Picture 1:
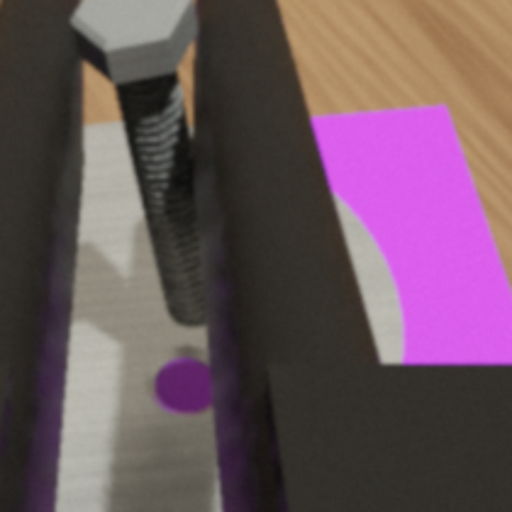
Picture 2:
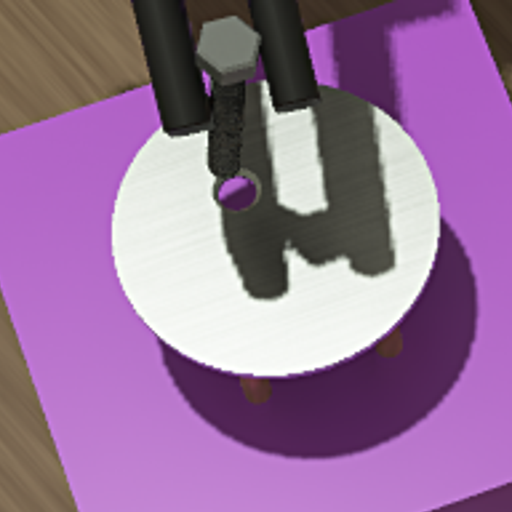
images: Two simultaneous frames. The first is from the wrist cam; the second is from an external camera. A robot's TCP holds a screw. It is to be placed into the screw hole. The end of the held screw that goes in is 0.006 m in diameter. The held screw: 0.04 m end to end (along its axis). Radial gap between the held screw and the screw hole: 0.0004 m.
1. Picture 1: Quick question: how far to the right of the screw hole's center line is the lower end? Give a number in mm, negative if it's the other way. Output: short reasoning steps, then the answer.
Lower end at (196,306), screw hole at (187,379)
Gap along the axis ≈ 11.1 mm
Pushed straight in, it lands at (193,373)
Its miss has a component of 6.5 px to the right
Scale that way ≈ 9.68 px/mm
Offset = 6.5 / 9.68 = 0.7 mm
Answer: 0.7

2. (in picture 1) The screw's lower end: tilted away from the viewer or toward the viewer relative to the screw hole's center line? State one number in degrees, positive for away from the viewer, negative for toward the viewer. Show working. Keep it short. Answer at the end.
If it were straight, the screw would be seen about 38° from end-on
It's seen about 40° from end-on
Its upper end leans 40 - 38 = 2° away from the viewer, so its lower end points toward the viewer
Answer: -2

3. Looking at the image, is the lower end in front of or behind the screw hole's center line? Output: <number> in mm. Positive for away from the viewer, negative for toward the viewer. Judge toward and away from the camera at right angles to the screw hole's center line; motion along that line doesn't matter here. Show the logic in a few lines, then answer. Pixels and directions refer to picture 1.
Picture 1: lower end at (196,306), screw hole at (187,379)
Picture 2: lower end at (224,164), screw hole at (236,190)
Let g be the gap along the axis, d the offset away from picture 1's camera, and s the offset to the right in picture 1
s ≈ 0.7 mm
In picture 1 it looks 7.1 mm out along the axis: 0.58 g + 0.82 d = 7.1
In picture 2 it looks 4.8 mm out along the axis: 0.49 g - 0.87 d + 0.1 s = 4.8
Solving: g = 11.1 mm, d = 0.8 mm
Answer: 0.8

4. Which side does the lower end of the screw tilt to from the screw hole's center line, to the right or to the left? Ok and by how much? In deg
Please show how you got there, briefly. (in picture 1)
Lower end at (196,306)
30 mm back along its center line: (147,88)
If it were straight, that would be at (203,94)
The difference has a component of 55.8 px to the left
At about 11.3 px/mm, that's 55.8 / 11.3 = 4.9 mm
Its upper end leans asin(4.9 / 30) = 9° that way, so its lower end points to the right
Answer: 9° right
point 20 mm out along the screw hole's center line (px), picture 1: (190,255)
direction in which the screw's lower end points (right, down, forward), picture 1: [0.16, 0.77, 0.62]
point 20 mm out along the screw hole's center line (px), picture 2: (219,133)
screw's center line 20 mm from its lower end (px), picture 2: (226,105)
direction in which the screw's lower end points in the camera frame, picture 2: [-0.15, 0.30, 0.94]
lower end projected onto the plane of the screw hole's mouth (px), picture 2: (233,195)
